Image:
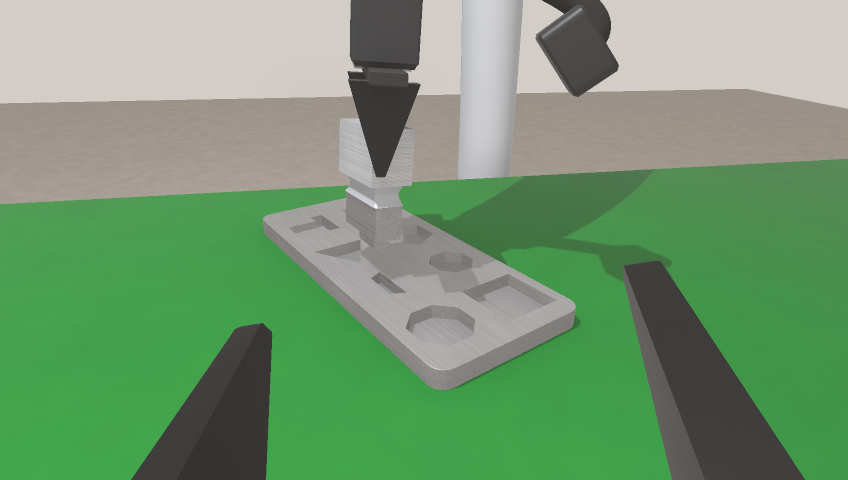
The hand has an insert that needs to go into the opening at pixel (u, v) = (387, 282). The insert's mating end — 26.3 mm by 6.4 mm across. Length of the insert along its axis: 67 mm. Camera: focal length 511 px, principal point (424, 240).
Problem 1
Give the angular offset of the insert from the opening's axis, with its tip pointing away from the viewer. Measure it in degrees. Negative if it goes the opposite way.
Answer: -6

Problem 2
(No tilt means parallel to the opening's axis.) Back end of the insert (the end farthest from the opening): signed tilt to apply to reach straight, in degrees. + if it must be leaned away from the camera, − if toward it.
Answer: -6°

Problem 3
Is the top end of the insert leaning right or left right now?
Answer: Right

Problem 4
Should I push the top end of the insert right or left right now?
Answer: Left

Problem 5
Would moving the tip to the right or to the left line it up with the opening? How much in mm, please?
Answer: 8.2 mm right

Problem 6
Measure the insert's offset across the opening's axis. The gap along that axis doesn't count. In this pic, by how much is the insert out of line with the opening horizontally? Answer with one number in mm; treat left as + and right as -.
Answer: +8.2 mm

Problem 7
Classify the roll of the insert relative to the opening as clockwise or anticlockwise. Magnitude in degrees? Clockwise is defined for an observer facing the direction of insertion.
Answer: 6° clockwise

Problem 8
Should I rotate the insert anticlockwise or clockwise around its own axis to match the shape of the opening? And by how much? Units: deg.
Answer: 6° anticlockwise

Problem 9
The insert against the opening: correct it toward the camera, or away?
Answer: toward the camera

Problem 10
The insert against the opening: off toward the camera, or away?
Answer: away

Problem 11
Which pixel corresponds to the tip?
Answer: (371, 242)

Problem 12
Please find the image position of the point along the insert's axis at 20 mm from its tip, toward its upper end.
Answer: (372, 208)

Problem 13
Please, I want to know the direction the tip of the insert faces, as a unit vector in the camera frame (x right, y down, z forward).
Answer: [-0.07, 0.94, 0.32]

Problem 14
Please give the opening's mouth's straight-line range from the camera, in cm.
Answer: 28.7 cm

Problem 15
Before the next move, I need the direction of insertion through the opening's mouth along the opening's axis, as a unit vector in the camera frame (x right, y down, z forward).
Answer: [-0.02, 0.91, 0.42]

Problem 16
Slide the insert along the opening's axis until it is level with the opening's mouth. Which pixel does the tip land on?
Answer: (372, 267)
